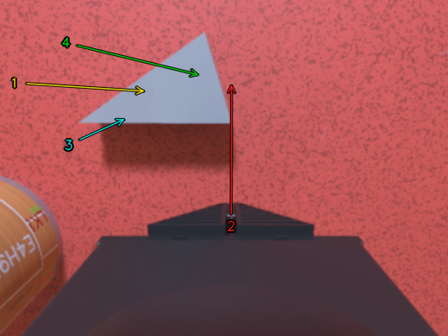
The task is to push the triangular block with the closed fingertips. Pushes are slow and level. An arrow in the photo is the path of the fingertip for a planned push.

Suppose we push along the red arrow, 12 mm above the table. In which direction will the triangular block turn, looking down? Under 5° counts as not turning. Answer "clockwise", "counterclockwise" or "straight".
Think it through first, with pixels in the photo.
The push goes from [231, 213] to [231, 85].
In the photo, it goes mostly up.
The center of mass is at [175, 93].
The push's line passes right of the center of mass.
Pushing up, right of the center of mass, turns it counterclockwise.
Answer: counterclockwise
